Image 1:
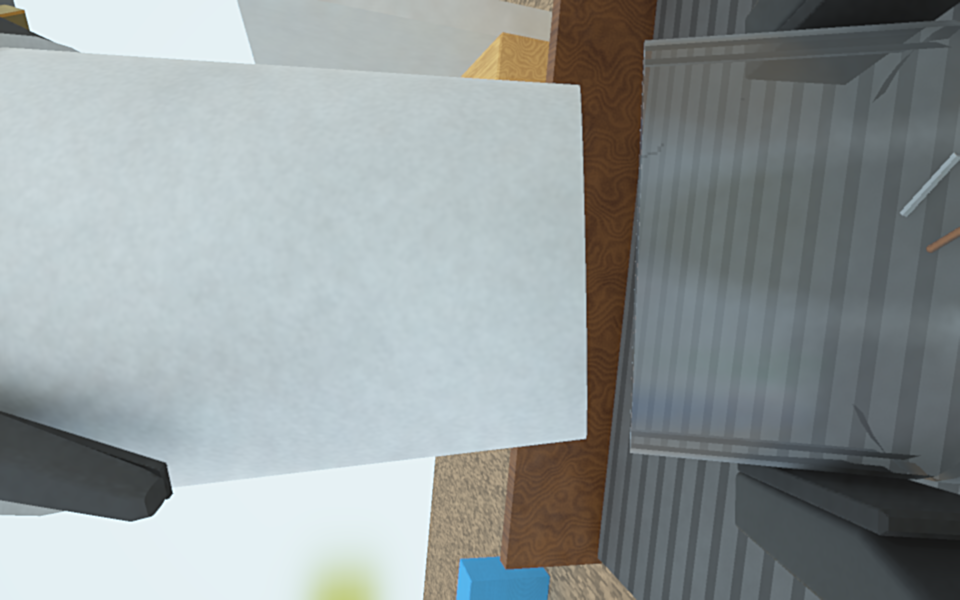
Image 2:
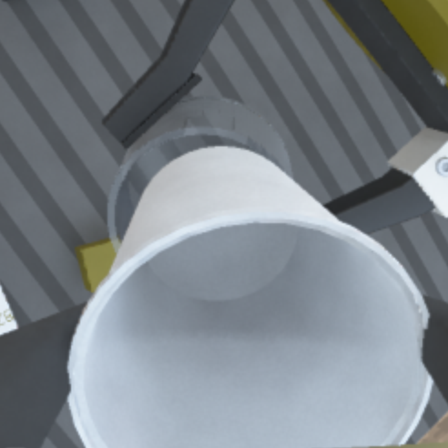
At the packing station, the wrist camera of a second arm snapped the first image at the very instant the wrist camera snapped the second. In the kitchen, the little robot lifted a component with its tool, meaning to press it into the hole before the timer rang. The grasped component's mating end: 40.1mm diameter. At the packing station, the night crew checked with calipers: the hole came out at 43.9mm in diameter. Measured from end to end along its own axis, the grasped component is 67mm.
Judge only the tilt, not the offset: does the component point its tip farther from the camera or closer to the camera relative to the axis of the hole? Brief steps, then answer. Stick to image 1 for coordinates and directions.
If it were straight, the component would be seen about 95° from end-on
It's seen about 89° from end-on
Its tail end leans 95 - 89 = 6° closer to the camera, so its tip points farther from the camera
Final answer: Farther
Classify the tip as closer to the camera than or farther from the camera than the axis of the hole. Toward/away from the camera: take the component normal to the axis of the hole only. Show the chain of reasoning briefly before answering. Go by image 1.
Image 1: tip at (581, 264), hole at (636, 252)
Image 2: tip at (219, 227), hole at (202, 220)
Let g be the gap along the axis, d the offset away from image 1's camera, and s the offset downward in image 1
s ≈ 1.5 mm
In image 1 it looks 6.2 mm out along the axis: 1.0 g + 0.01 d = 6.2
In image 2 it looks 4.1 mm across the axis (right is positive): -0.79 d + 0.61 s = 4.1
Solving: g = 6.2 mm, d = -4.0 mm
Final answer: Closer
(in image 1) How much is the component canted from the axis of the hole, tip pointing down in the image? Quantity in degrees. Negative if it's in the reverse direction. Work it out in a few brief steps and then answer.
Tip at (581, 264)
50 mm back along its center line: (194, 275)
If it were straight, that would be at (216, 257)
The difference has a component of 17.8 px down in the image
At about 7.44 px/mm, that's 17.8 / 7.44 = 2.4 mm
Its tail end leans asin(2.4 / 50) = 3° that way, so its tip points up in the image
Final answer: -3
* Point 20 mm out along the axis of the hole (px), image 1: (477, 250)
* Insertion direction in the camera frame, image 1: [0.97, 0.03, -0.24]
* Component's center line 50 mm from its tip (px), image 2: (243, 333)
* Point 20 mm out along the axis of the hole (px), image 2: (199, 255)
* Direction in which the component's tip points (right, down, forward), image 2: [-0.12, -0.44, 0.89]
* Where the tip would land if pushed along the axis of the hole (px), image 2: (219, 217)
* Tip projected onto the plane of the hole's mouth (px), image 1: (636, 265)
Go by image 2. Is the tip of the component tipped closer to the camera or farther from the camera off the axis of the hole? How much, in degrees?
Farther, 1°
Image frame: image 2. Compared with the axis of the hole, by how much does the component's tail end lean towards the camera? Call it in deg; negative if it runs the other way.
1
